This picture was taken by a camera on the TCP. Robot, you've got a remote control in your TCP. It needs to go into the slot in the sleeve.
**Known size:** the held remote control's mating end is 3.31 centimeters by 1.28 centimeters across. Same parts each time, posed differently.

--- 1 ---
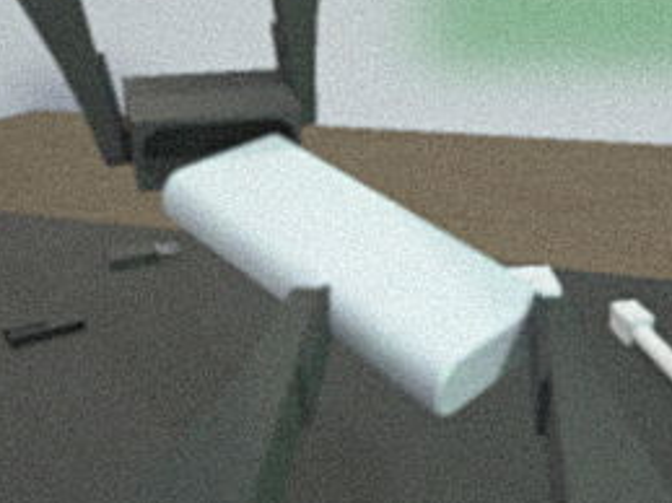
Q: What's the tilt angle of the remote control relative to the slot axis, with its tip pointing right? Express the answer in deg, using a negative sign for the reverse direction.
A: -24

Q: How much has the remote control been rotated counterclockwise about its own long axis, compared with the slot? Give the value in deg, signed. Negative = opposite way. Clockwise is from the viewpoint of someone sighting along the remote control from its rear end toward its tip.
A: 3

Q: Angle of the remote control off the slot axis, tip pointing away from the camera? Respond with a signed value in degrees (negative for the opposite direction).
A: -10

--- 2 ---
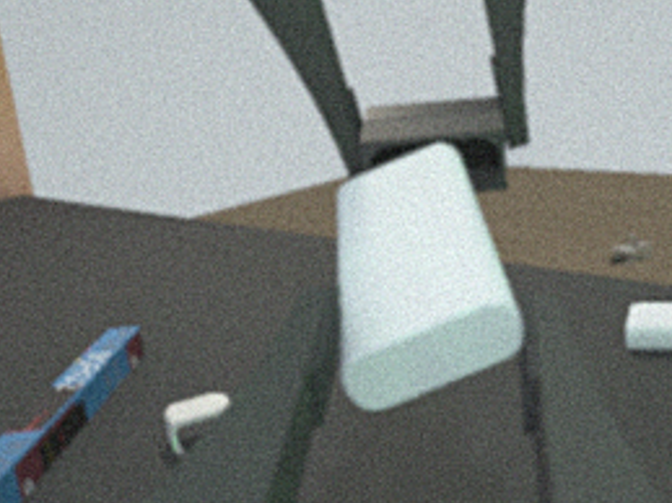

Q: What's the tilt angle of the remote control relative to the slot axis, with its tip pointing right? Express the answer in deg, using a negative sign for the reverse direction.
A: -6

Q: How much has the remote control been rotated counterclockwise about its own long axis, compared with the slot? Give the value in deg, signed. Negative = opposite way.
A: 17

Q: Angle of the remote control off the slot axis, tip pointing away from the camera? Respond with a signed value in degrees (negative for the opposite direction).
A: 2
